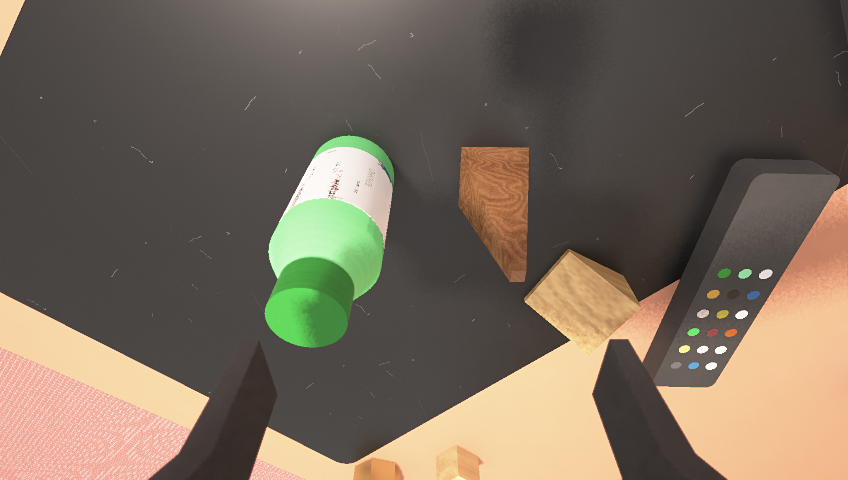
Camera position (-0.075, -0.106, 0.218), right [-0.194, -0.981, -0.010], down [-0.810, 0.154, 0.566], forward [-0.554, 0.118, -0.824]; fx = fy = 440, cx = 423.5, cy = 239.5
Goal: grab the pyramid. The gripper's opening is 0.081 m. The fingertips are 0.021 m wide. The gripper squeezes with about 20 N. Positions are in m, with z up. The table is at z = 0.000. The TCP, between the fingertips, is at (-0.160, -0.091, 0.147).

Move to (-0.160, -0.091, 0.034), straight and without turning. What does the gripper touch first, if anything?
The bottle

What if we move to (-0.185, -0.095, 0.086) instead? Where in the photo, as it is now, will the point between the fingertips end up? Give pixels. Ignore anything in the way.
(454, 281)

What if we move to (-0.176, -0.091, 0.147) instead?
(444, 407)

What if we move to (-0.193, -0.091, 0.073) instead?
(446, 278)

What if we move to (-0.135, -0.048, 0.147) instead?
(224, 318)

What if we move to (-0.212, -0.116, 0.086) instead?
(514, 324)

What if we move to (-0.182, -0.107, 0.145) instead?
(505, 408)

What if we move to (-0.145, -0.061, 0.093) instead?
(337, 221)
